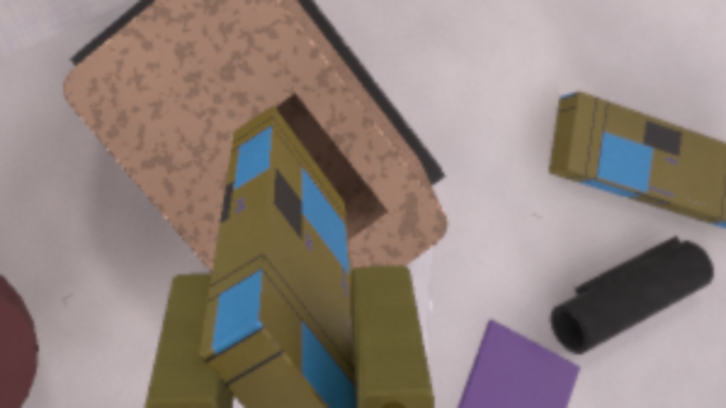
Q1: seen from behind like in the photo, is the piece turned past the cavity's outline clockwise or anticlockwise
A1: clockwise
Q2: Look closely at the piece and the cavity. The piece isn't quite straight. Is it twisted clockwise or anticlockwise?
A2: clockwise
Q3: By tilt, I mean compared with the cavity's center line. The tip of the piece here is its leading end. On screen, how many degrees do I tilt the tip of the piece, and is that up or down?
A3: 9°, down
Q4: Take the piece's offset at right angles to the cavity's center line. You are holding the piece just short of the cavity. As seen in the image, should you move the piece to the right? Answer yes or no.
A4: Yes
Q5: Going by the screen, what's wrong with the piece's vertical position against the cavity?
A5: It's high
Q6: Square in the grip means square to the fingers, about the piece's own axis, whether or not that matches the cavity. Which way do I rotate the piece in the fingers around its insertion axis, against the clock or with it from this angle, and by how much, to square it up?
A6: With the clock, 32°
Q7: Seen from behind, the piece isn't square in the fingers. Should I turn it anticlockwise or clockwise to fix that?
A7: clockwise
